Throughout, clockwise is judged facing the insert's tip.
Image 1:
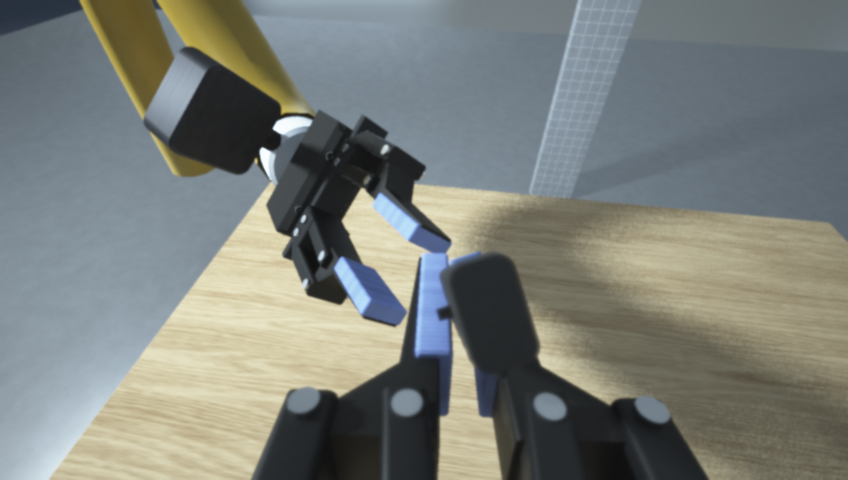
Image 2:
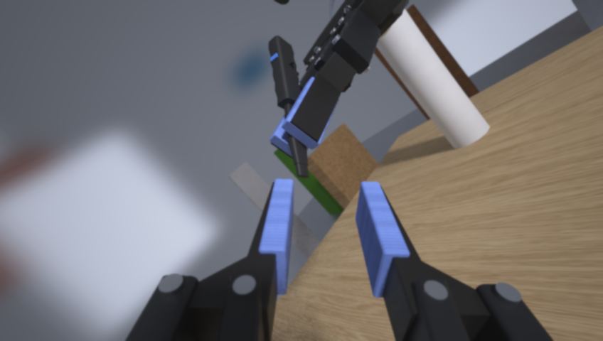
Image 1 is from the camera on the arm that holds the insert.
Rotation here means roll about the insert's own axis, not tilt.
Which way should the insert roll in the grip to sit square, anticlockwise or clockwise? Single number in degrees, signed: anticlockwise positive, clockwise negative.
18

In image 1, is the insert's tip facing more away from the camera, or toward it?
away

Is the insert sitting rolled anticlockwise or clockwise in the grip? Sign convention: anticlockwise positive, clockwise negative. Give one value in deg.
-18
